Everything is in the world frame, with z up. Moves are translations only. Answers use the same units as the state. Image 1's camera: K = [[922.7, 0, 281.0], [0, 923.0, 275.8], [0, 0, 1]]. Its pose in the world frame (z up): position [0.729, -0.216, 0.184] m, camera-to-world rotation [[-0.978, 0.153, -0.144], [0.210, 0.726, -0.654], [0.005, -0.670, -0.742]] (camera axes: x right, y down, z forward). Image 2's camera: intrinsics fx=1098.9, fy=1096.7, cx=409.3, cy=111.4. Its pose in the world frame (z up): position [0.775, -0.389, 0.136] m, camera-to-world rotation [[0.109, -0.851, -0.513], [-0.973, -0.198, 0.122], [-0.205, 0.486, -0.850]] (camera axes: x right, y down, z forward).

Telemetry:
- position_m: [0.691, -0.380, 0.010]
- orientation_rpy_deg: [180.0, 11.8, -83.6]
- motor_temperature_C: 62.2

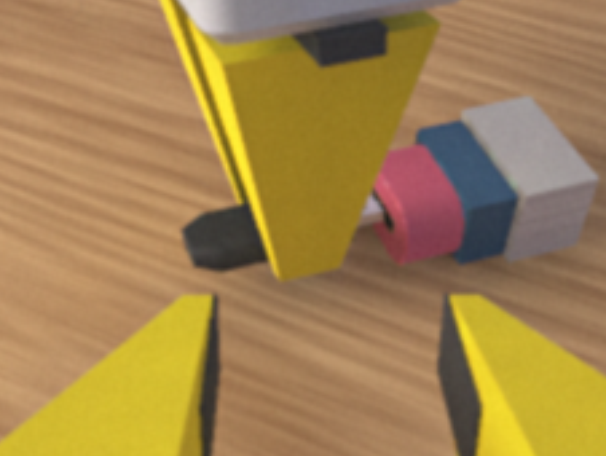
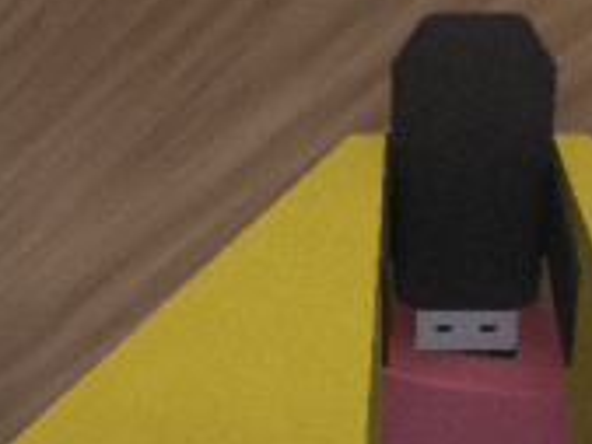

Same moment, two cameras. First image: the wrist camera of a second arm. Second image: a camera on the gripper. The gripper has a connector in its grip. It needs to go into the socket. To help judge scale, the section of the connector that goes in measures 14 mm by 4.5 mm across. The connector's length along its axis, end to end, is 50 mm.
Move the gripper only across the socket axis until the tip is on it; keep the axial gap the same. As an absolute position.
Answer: [0.691, -0.380, 0.007]
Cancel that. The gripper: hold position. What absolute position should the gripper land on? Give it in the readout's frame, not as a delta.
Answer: [0.691, -0.380, 0.010]
